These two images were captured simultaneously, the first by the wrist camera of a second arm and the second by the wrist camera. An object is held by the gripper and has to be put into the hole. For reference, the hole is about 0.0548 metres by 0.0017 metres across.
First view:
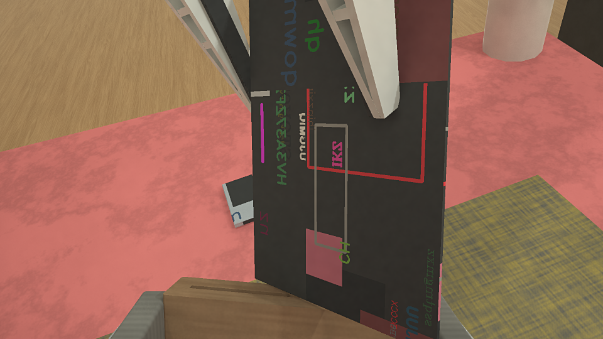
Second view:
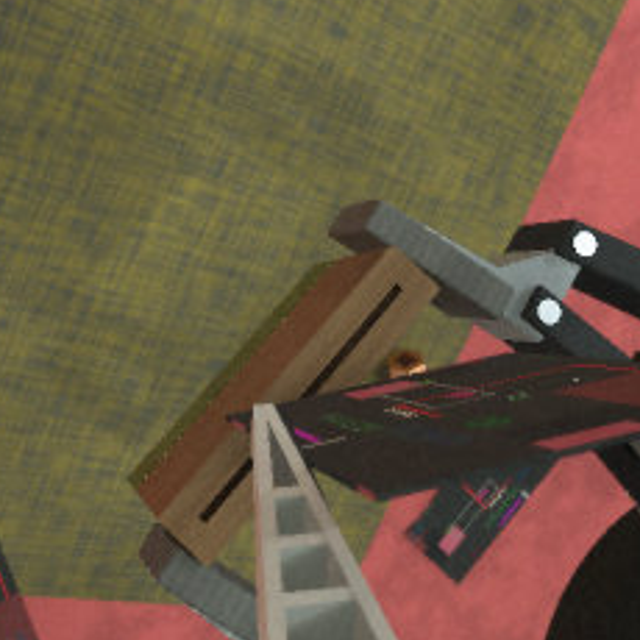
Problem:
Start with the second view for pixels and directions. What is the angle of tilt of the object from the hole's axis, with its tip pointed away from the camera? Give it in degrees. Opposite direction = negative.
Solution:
+1
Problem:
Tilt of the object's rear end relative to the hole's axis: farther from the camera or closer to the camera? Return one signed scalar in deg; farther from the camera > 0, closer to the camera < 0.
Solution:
-1
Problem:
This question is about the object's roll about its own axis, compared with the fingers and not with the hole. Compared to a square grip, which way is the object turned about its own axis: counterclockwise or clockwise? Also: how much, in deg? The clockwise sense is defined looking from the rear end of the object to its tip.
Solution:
counterclockwise, 8°
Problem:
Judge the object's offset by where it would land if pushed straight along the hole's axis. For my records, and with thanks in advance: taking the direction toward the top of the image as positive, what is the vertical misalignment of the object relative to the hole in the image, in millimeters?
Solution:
+4 mm
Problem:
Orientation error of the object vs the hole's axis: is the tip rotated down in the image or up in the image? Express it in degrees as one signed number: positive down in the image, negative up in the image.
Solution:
-1
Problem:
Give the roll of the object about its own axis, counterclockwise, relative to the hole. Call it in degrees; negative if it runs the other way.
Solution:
-35
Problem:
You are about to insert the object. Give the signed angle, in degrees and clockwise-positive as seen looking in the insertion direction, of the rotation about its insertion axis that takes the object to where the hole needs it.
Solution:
-35°
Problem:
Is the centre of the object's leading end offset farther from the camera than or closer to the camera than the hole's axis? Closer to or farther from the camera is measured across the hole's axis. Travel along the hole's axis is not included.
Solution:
farther
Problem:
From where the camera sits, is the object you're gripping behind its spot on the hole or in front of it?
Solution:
Behind
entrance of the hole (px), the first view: (293, 295)
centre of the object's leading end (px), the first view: (329, 309)
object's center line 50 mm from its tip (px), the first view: (330, 92)
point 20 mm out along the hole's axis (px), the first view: (294, 219)
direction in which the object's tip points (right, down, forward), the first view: [0.01, 0.99, 0.14]
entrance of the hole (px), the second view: (303, 399)
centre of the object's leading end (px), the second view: (370, 385)
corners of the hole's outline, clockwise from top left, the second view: (394, 285), (401, 292), (207, 521), (200, 514)
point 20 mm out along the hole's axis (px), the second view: (336, 406)
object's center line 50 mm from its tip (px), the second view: (483, 409)
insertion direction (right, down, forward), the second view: [-0.11, 0.20, 0.97]
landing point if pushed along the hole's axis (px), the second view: (369, 385)
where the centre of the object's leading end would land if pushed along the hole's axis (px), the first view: (329, 312)
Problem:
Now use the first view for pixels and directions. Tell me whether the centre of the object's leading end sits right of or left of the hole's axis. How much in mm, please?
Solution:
right, 9 mm
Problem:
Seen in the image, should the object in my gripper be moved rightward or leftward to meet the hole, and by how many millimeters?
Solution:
Leftward, 9 mm
